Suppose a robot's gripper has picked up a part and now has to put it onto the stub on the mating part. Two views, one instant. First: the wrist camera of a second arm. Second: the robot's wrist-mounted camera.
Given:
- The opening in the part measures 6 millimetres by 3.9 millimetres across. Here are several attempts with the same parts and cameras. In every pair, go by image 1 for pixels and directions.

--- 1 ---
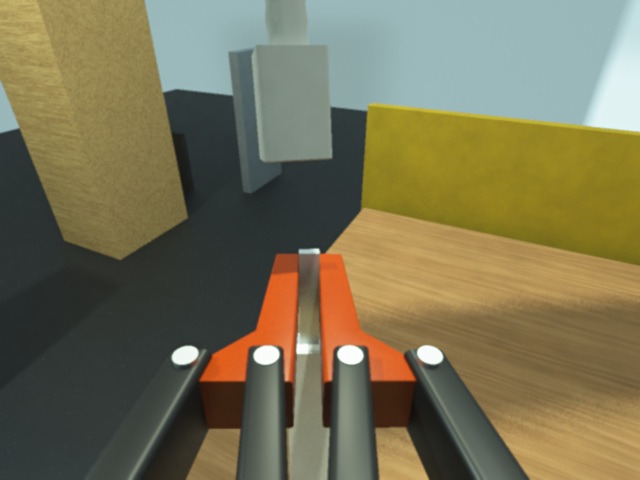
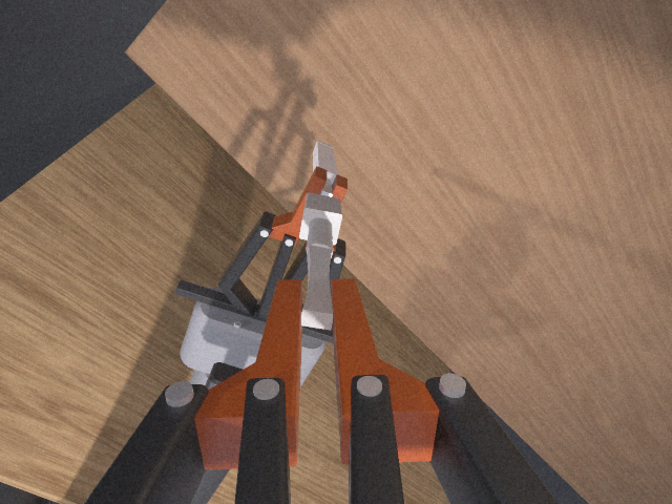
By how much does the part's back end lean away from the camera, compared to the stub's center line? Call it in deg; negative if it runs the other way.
3

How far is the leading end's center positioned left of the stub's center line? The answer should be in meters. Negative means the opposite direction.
0.0036

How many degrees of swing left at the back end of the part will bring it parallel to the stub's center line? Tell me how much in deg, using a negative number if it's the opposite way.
-3
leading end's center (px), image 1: x=294, y=159

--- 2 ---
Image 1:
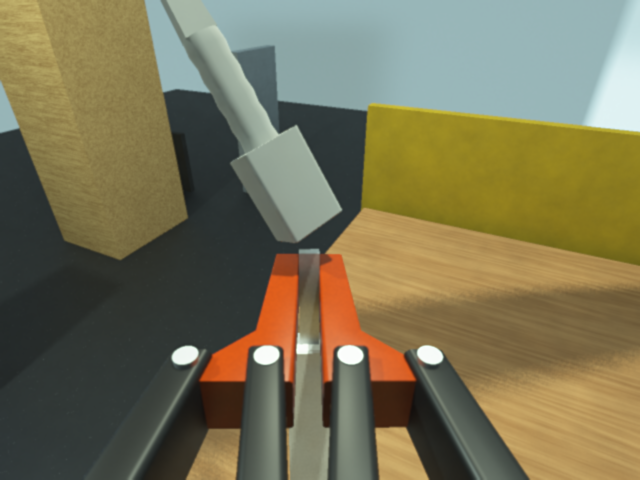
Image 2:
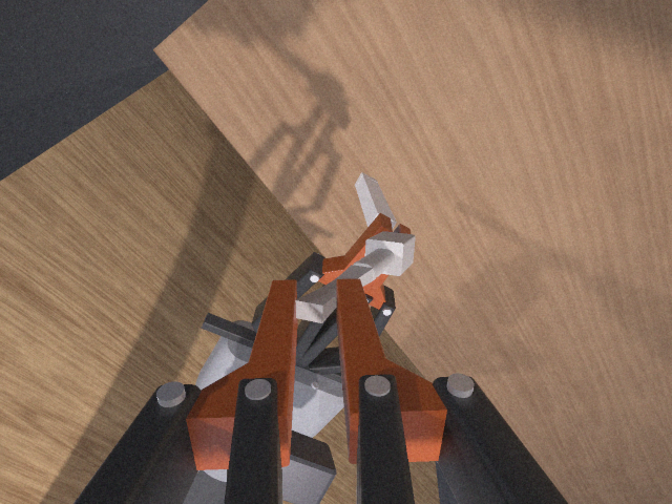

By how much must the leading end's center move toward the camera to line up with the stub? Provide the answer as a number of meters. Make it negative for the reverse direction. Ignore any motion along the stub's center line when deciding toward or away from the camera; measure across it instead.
0.0035

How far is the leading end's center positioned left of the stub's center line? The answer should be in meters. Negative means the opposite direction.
0.0000

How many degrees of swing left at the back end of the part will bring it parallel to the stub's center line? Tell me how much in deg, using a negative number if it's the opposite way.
-29
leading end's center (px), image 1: x=309, y=226

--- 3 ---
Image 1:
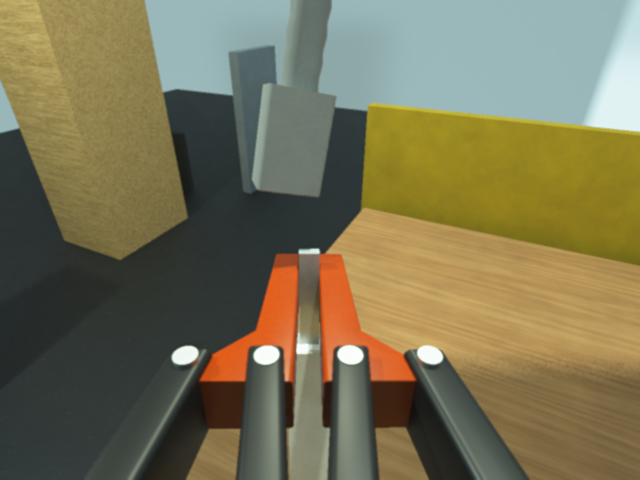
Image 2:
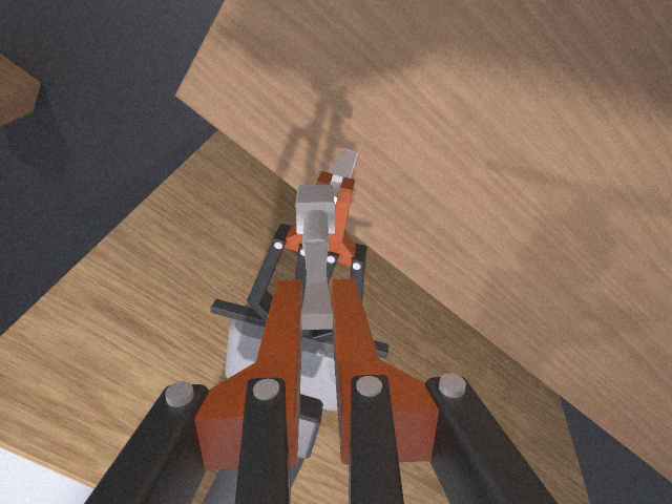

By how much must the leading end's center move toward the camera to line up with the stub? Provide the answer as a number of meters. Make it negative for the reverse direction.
0.0039

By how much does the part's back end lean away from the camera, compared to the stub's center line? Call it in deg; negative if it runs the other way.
0

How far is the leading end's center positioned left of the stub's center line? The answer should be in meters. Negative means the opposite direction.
0.0064

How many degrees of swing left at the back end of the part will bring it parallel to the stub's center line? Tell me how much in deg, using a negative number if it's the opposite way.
9
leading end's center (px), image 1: x=284, y=188
